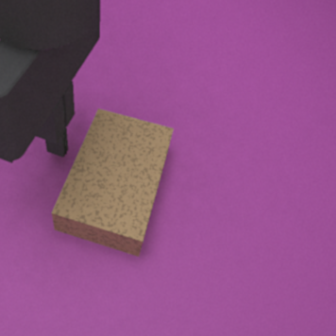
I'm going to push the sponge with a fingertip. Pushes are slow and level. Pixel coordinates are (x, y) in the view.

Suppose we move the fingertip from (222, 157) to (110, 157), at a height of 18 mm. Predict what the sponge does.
It slides, and turns counterclockwise by about 30° (seen from above).
